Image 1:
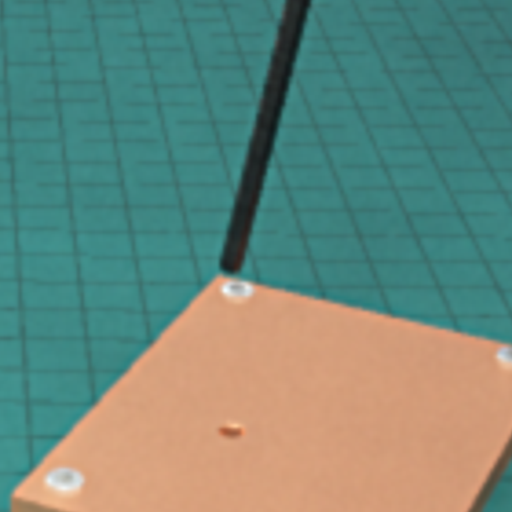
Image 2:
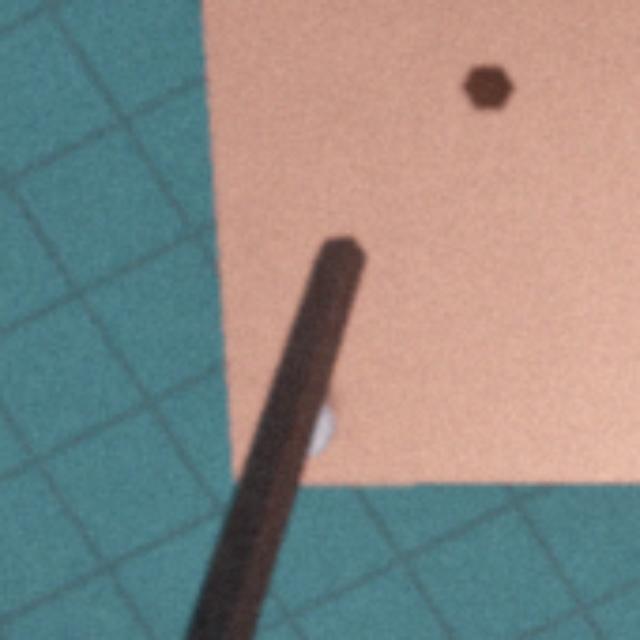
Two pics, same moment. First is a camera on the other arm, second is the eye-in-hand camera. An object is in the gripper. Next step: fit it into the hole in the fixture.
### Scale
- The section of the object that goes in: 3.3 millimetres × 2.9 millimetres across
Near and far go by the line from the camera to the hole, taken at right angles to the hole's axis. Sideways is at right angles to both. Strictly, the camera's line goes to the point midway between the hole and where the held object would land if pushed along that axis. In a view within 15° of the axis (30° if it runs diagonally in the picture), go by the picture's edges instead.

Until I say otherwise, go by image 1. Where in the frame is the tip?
(229, 269)
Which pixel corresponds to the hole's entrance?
(231, 430)
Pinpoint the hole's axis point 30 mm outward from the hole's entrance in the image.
(252, 240)
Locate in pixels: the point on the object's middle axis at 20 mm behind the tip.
(263, 136)
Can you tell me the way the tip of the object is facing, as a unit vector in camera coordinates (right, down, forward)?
[-0.15, 0.76, 0.63]
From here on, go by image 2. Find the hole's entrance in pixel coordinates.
(487, 88)
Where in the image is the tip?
(341, 256)
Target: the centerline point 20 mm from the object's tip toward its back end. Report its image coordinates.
(277, 454)
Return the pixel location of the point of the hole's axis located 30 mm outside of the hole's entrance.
(367, 318)
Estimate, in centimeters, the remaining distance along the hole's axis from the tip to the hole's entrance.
2.46 cm
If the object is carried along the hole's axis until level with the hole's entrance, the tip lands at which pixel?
(443, 77)
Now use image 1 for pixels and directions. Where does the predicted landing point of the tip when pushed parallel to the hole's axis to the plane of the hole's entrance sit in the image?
(213, 422)
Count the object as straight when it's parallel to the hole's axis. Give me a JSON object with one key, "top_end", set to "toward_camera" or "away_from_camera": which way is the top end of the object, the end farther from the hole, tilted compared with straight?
{"top_end": "toward_camera"}
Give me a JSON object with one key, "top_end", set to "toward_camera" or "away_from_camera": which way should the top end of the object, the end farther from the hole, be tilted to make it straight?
{"top_end": "away_from_camera"}
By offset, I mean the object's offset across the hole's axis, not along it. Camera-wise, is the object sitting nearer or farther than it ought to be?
farther
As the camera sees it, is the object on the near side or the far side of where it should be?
the far side
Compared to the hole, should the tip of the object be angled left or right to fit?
Right.
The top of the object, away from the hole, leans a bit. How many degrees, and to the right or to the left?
7° to the right
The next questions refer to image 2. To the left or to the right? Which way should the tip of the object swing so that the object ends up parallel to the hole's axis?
right
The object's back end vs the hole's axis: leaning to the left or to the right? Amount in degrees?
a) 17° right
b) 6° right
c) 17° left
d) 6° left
b
